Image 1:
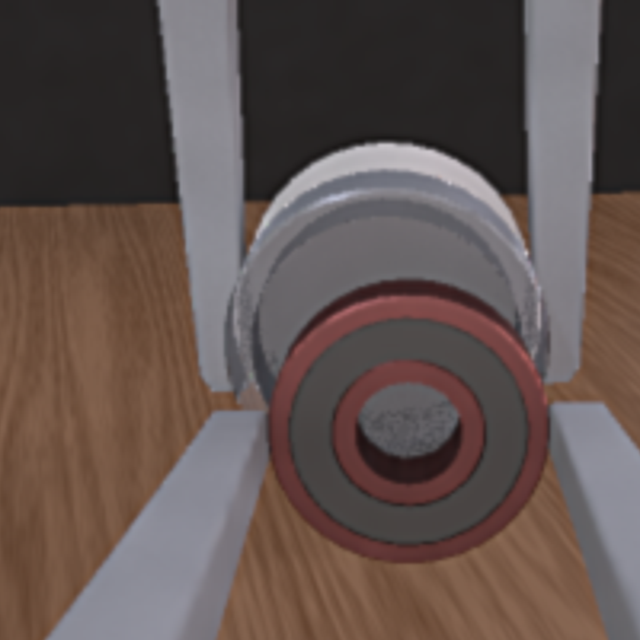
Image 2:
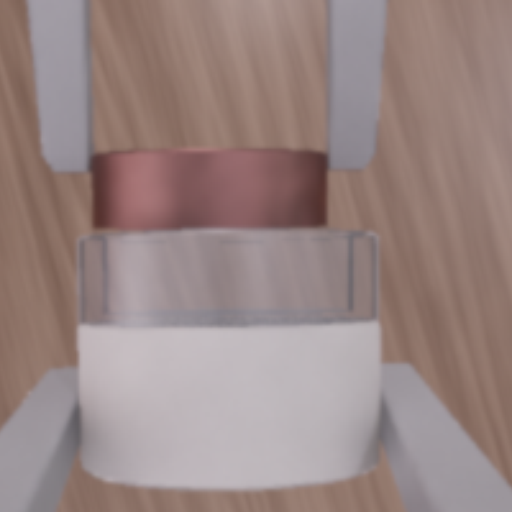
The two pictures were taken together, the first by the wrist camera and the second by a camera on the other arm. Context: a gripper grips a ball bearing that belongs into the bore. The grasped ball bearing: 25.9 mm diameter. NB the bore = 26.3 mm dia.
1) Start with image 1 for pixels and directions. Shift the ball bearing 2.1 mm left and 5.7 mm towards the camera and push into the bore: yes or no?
No. Swing the ball bearing's rear end 4 deg away from the camera, pivoting on its leading end. Then make that move, and slide it straight in.
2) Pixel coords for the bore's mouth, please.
(386, 349)
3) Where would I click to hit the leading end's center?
(408, 408)
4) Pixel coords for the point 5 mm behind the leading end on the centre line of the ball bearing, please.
(408, 424)
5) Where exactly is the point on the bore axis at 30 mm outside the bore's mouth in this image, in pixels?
(383, 478)
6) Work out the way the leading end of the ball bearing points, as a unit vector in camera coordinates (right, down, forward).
[0.01, -0.26, 0.97]
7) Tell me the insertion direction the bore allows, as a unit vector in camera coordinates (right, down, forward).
[0.00, -0.33, 0.94]
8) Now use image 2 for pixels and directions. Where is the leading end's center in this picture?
(210, 226)
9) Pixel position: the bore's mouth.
(227, 236)
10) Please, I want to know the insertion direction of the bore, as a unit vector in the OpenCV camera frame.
[0.01, 1.00, 0.07]
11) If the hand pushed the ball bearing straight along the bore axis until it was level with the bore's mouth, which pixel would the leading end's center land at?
(210, 238)
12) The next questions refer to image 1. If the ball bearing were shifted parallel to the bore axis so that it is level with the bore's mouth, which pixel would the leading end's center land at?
(408, 403)
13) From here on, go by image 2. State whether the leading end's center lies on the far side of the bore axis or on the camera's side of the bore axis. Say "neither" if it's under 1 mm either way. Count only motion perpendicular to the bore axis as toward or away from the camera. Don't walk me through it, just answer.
Far side
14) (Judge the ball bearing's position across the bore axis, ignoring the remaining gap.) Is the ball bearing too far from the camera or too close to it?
Too far from the camera, by 5.8 mm.
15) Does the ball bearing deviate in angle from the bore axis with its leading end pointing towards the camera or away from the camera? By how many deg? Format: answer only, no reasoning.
4 deg away
